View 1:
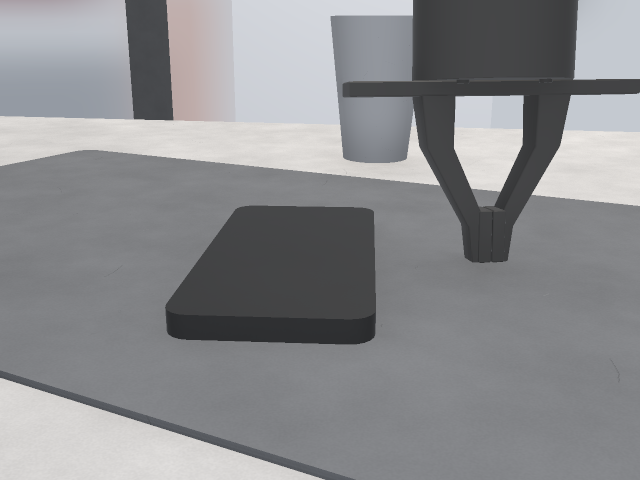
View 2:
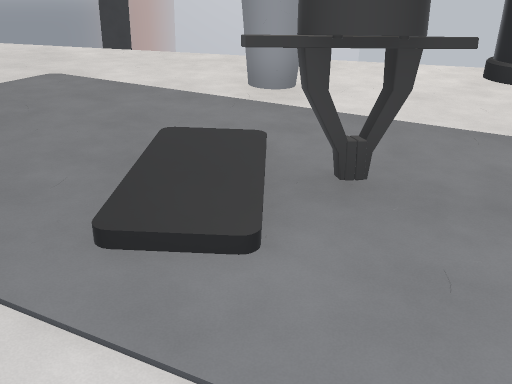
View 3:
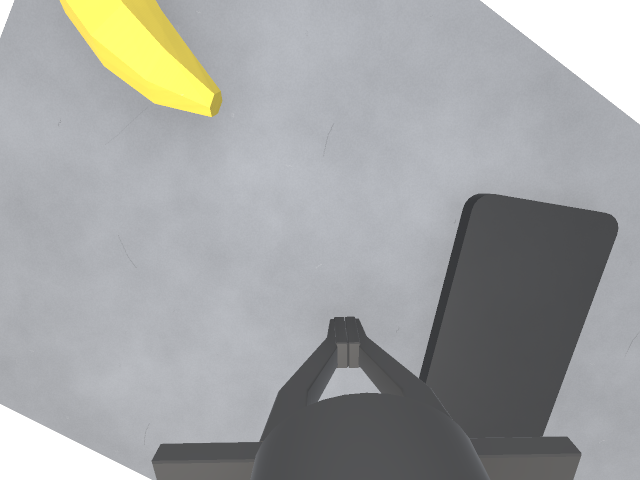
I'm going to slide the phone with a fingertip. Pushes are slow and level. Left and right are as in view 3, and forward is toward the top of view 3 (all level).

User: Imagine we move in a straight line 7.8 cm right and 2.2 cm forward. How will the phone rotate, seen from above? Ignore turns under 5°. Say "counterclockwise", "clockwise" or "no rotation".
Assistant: clockwise

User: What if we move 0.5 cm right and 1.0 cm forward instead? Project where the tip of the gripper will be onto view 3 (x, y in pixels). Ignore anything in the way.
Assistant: [354, 310]

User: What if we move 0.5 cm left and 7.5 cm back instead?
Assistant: [334, 446]
